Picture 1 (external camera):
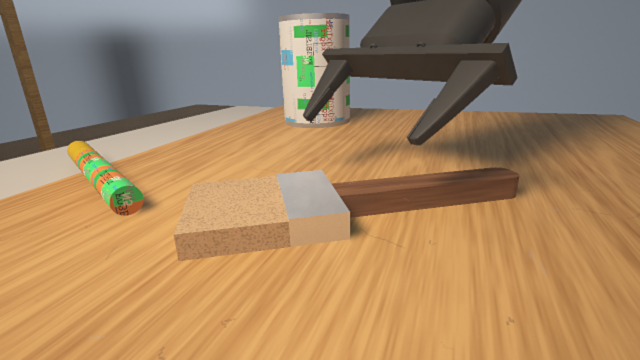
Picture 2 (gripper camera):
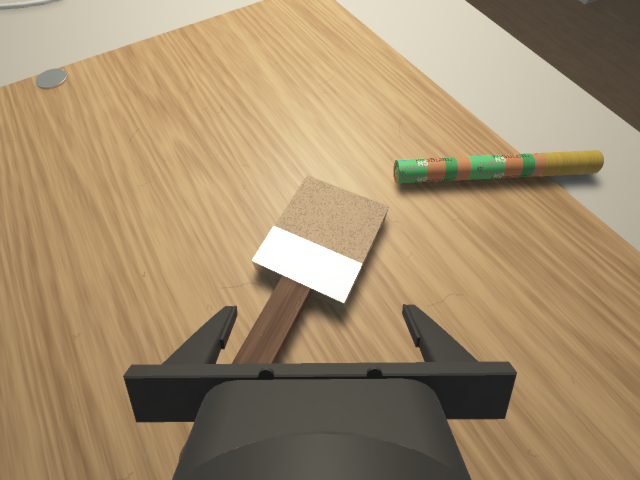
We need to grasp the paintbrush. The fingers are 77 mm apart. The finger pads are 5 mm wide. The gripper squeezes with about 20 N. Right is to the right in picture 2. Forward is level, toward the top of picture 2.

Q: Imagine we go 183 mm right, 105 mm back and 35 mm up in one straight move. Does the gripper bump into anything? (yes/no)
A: yes
